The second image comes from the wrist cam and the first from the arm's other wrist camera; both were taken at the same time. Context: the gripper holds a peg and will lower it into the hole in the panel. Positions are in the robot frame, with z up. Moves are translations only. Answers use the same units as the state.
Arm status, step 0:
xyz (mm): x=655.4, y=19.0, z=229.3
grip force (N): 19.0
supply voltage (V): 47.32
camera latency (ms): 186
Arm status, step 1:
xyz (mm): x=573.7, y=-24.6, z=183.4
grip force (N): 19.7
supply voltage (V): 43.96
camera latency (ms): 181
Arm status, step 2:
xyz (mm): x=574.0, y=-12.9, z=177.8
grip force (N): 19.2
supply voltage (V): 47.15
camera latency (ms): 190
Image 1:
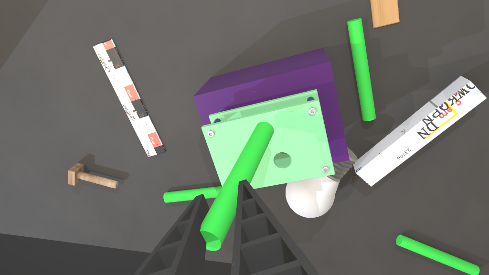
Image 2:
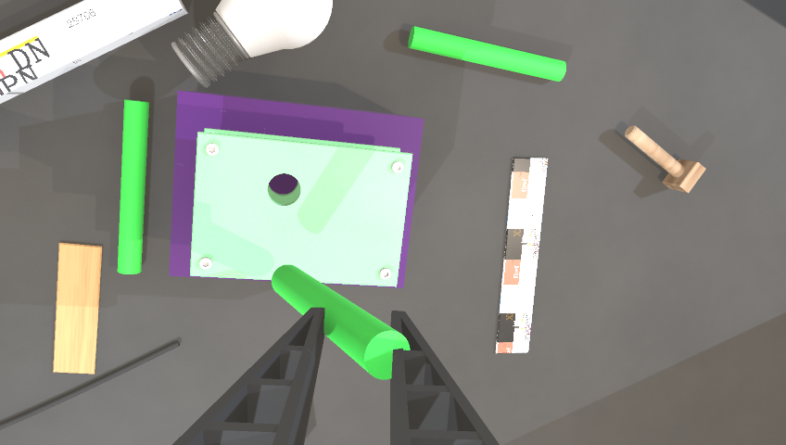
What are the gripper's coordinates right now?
x=574.0, y=-12.9, z=177.8
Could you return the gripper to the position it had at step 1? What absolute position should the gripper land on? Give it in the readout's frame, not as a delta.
x=573.7, y=-24.6, z=183.4
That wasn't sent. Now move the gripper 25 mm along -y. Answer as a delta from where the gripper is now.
x=0.0, y=-25.0, z=0.0
